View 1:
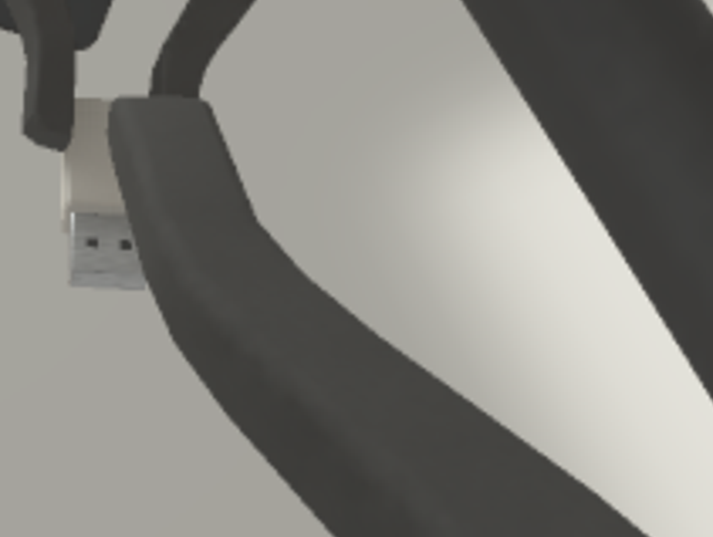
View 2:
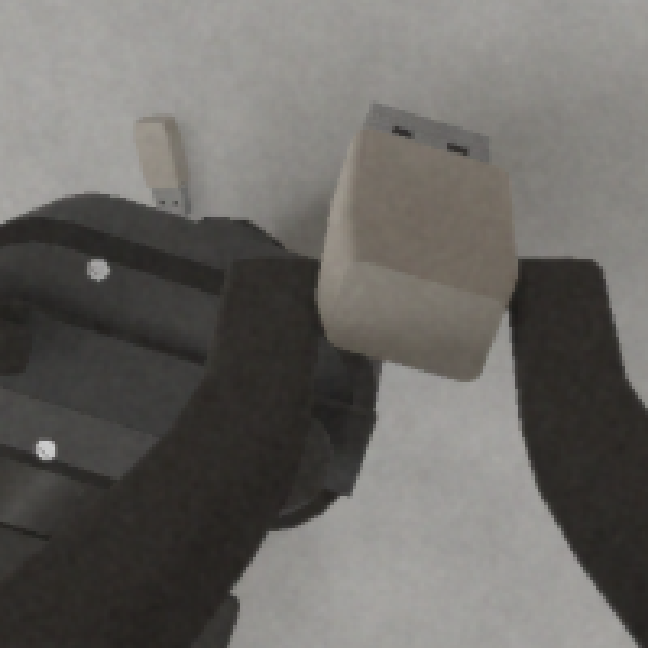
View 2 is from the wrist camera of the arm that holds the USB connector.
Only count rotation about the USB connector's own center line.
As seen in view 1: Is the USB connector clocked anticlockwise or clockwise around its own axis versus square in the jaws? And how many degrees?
17 degrees anticlockwise
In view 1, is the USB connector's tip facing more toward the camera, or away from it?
Toward
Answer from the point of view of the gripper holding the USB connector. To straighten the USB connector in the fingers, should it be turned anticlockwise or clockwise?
Anticlockwise
